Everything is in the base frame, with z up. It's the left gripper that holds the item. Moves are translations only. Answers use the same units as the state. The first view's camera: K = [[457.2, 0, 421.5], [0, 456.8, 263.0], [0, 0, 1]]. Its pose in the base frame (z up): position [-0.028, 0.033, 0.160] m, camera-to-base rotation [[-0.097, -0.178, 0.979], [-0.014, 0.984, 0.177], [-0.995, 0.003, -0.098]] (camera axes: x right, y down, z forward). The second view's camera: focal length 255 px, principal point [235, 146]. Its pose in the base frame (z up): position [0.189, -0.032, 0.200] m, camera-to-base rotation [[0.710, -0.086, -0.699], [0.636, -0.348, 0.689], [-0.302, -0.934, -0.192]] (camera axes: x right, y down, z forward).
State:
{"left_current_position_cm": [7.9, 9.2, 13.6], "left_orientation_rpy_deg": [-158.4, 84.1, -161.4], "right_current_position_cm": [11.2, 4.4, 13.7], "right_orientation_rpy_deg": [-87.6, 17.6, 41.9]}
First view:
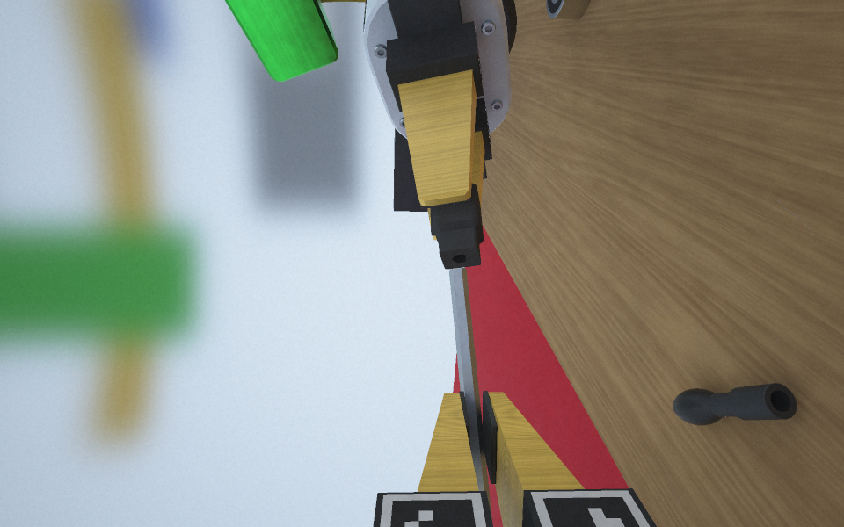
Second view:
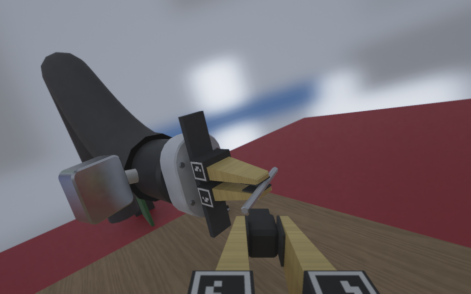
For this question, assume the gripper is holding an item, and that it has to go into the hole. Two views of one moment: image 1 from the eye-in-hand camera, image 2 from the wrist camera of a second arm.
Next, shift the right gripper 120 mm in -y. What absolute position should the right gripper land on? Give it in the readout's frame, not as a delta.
[11.2, -7.6, 13.7]
